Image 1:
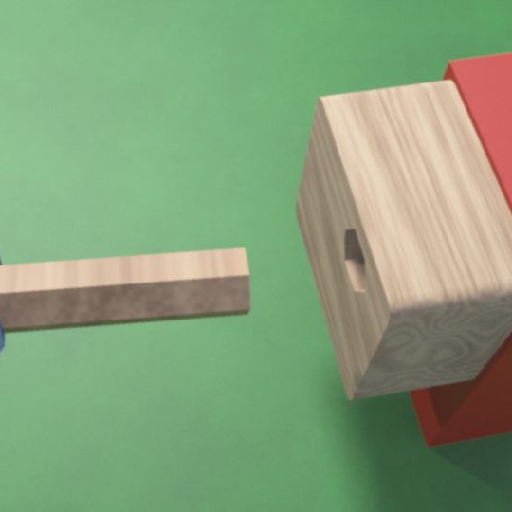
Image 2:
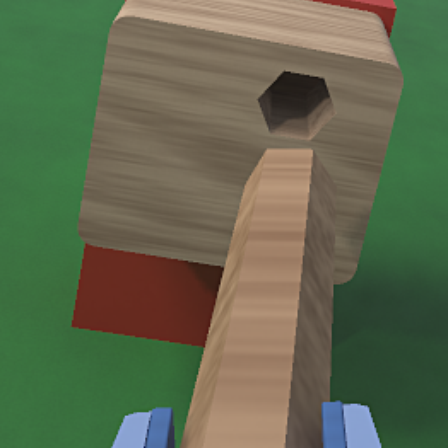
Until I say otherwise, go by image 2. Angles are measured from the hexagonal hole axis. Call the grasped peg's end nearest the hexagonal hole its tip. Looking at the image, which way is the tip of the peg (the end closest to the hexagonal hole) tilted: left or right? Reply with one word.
right
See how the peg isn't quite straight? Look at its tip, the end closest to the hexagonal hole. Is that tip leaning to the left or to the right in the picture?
Right
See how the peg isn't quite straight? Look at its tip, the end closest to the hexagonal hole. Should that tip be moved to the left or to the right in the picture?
Left
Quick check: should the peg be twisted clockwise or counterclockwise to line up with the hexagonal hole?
clockwise
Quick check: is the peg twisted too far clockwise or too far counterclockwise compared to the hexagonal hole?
counterclockwise
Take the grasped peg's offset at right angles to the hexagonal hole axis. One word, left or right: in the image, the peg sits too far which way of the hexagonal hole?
left
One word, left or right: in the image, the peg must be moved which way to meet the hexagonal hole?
right
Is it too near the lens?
No
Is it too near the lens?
No
